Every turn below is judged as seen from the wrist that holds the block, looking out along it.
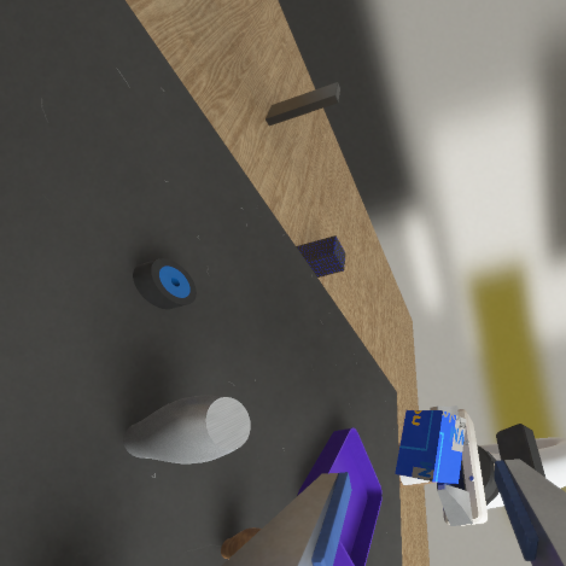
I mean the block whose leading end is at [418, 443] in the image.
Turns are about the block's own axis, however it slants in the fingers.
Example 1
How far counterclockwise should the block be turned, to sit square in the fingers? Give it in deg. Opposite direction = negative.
-19
